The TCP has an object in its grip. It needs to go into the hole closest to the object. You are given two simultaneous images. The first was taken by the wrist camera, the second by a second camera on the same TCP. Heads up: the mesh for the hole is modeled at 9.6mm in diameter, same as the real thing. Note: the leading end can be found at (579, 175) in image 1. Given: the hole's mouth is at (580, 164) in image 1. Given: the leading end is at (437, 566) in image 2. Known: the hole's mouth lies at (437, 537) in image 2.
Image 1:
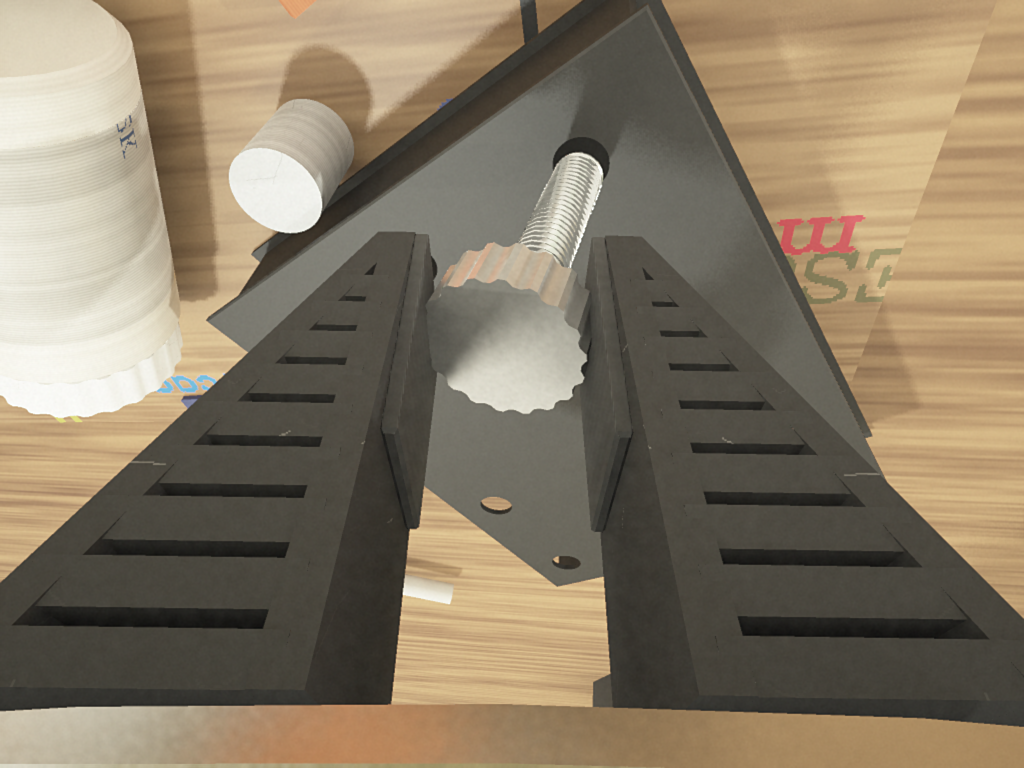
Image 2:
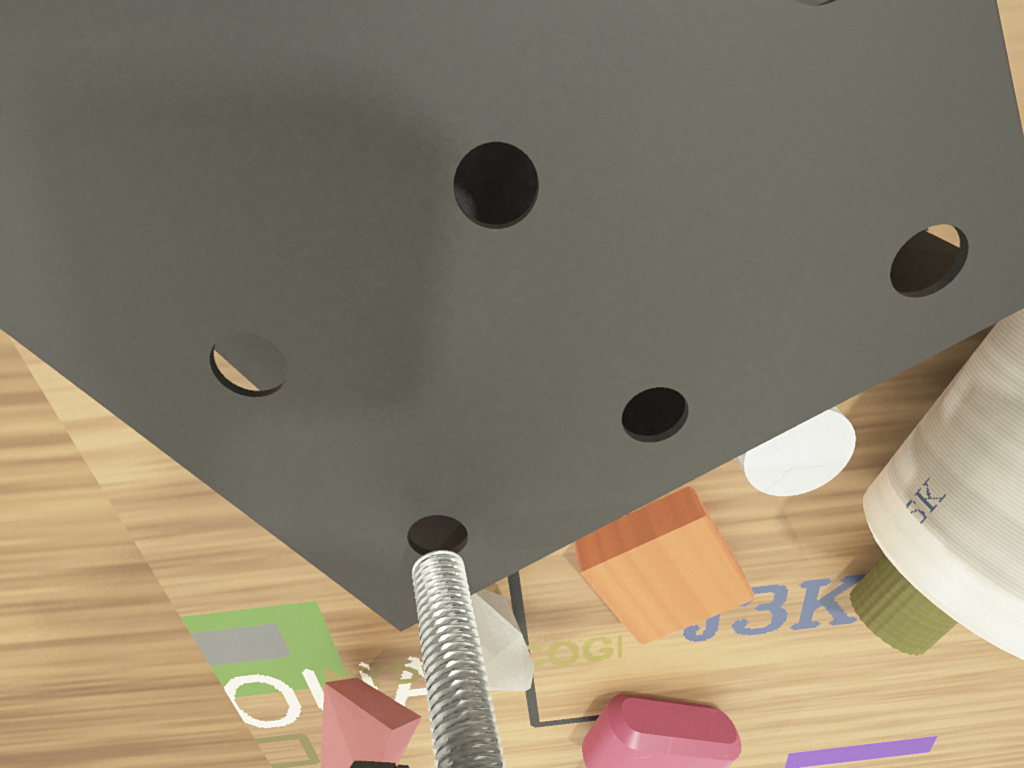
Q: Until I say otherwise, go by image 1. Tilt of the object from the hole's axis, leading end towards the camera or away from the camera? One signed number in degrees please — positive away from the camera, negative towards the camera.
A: 3

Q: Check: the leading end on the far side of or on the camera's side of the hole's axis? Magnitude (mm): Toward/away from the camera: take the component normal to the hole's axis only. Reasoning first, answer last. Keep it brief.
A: Image 1: leading end at (579, 175), hole at (580, 164)
Image 2: leading end at (437, 566), hole at (437, 537)
Let g be the gap along the axis, d the offset away from image 1's camera, and s the offset to the right in image 1
s ≈ -0.2 mm
In image 1 it looks 1.6 mm out along the axis: 0.45 g + 0.89 d = 1.6
In image 2 it looks 4.3 mm out along the axis: 0.72 g - 0.69 d + 0.07 s = 4.3
Solving: g = 5.2 mm, d = -0.8 mm
=> 0.8 mm to the camera's side

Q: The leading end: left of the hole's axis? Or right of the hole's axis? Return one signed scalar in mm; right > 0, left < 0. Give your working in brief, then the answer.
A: Leading end at (579, 175), hole at (580, 164)
Gap along the axis ≈ 5.2 mm
Pushed straight in, it lands at (580, 160)
Its miss has a component of 1.0 px left
Scale that way ≈ 6.03 px/mm
Offset = 1.0 / 6.03 = 0.2 mm
=> -0.2

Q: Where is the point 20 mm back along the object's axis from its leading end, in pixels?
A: (550, 239)

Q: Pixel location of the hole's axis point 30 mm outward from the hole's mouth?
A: (574, 272)

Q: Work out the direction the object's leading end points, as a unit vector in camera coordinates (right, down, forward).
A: [0.27, -0.67, 0.69]

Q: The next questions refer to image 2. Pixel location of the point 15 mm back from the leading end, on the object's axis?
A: (452, 657)

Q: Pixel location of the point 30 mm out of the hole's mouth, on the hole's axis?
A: (427, 729)

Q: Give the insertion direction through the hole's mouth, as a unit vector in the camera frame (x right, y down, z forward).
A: [-0.06, -0.53, 0.85]

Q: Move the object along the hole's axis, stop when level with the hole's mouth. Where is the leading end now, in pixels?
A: (439, 540)

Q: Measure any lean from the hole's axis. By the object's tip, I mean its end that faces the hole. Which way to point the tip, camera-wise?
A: Away from the camera.

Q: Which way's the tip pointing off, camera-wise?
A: Toward the camera.
